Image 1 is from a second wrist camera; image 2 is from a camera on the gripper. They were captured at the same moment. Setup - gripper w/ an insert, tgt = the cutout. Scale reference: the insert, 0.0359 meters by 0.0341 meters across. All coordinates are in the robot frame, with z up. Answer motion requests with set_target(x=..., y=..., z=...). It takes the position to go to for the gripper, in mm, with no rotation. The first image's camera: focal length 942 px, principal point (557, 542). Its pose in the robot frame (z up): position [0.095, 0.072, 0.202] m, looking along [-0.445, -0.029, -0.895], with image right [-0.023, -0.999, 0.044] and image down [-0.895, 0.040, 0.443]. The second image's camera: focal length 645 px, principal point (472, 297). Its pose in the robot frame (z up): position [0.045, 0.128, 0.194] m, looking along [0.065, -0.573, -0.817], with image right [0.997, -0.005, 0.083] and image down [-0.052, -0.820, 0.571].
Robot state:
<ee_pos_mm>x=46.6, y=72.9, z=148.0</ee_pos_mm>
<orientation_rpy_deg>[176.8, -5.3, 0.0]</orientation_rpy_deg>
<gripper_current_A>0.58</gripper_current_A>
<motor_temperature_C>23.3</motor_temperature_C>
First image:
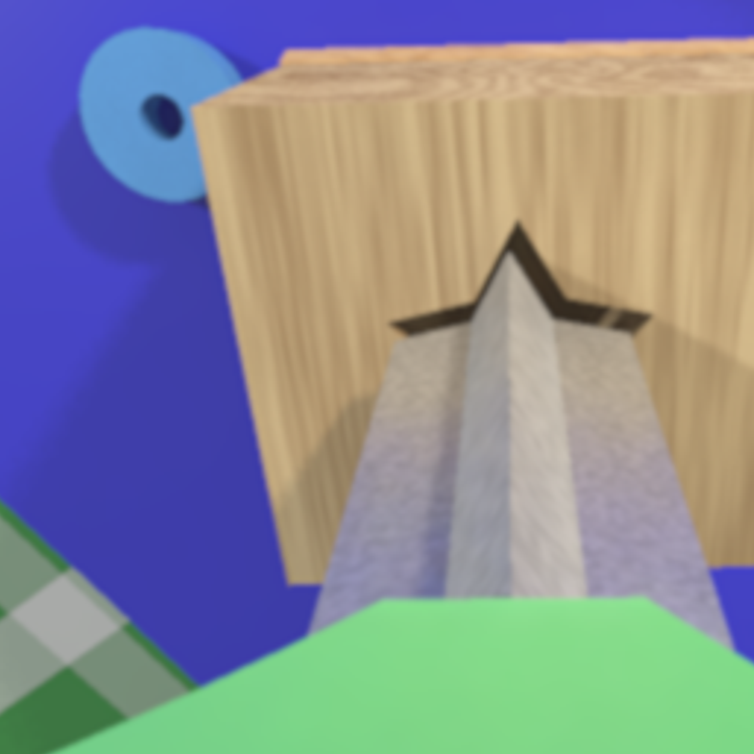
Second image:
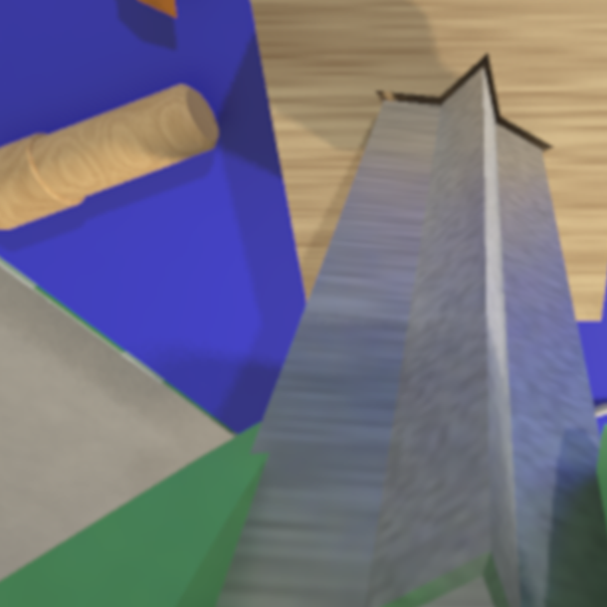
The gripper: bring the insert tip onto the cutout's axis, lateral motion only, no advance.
set_target(x=46.7, y=71.4, z=148.0)
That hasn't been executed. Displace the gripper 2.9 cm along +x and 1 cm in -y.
set_target(x=75.6, y=62.9, z=148.0)
